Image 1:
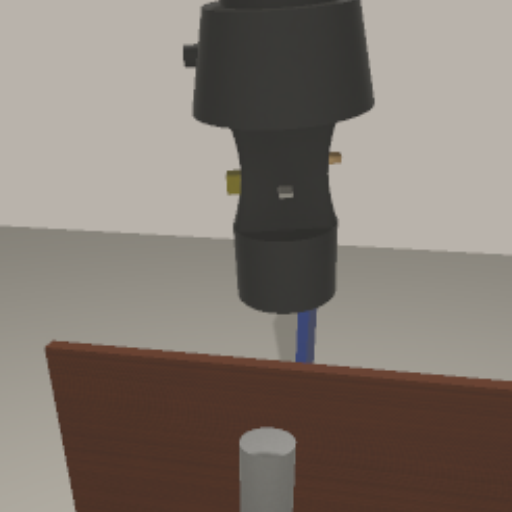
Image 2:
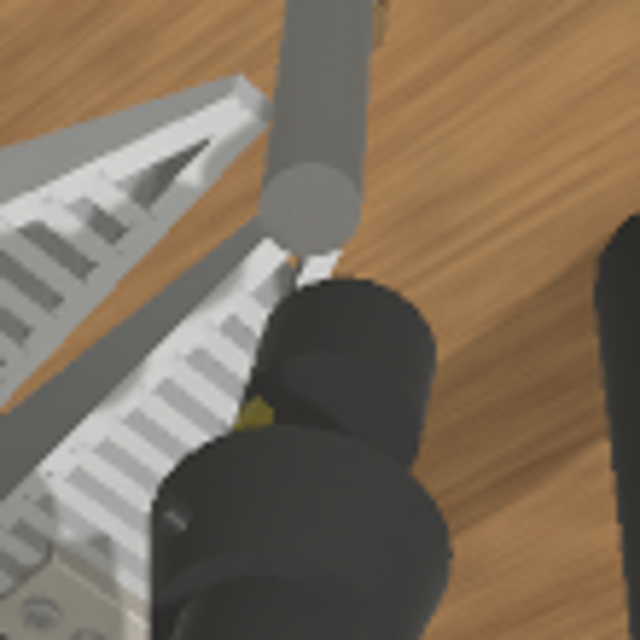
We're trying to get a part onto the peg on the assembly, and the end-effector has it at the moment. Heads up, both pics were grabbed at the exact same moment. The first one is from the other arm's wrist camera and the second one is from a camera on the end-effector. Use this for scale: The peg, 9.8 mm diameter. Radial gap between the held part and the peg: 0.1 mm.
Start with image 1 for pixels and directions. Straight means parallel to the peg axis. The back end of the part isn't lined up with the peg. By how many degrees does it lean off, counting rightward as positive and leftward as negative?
-3°

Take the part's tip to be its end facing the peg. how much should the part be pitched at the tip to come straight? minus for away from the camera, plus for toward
+6°

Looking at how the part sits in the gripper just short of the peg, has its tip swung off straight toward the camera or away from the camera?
Its tip has swung 6° away from the camera.

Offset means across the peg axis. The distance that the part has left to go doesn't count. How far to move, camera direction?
3.9 mm toward the camera.
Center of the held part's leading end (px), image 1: [286, 292]
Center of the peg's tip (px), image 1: [267, 442]
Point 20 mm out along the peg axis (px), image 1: [269, 332]
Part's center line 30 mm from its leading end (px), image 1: [281, 65]
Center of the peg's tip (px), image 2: [309, 211]
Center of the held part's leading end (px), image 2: [348, 352]
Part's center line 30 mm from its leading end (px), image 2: [287, 589]
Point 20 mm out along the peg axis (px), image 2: [298, 328]
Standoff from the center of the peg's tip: 25.0 mm
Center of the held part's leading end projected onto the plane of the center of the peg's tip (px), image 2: [357, 202]
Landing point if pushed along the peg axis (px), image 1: [282, 430]

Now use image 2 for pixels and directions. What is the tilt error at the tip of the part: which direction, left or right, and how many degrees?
Right, 6°

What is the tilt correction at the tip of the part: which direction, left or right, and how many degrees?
Left, 6°
